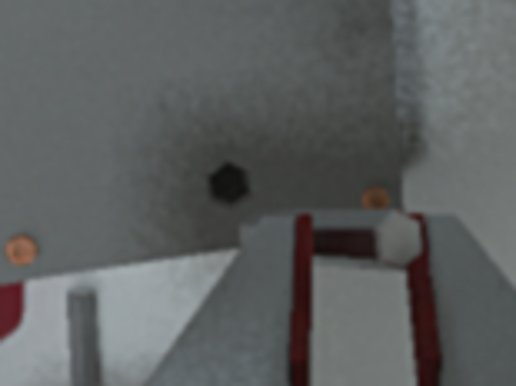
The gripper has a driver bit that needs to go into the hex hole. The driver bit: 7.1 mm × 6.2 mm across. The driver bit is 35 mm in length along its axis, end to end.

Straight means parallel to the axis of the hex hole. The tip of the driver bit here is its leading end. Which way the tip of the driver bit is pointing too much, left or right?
It points too much to the left.
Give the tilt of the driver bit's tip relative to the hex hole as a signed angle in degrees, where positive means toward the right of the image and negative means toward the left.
-17°
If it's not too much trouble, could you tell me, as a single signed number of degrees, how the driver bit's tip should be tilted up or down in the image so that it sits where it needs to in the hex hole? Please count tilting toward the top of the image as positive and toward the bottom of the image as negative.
+12°
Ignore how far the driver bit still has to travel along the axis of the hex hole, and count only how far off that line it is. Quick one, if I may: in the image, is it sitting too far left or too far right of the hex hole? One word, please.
left
